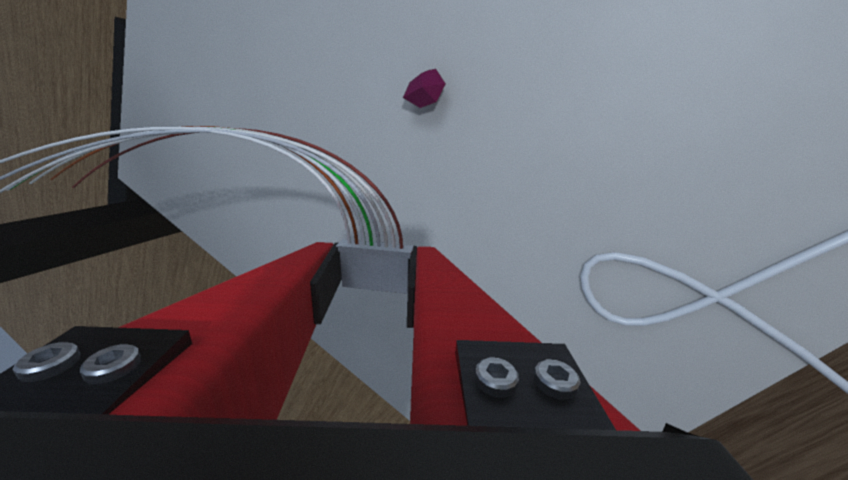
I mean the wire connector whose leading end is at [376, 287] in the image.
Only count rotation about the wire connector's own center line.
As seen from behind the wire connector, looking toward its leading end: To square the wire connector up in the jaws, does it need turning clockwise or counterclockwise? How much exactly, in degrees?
counterclockwise, 8 degrees
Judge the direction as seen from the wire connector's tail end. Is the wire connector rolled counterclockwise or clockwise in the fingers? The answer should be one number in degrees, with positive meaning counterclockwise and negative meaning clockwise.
-8
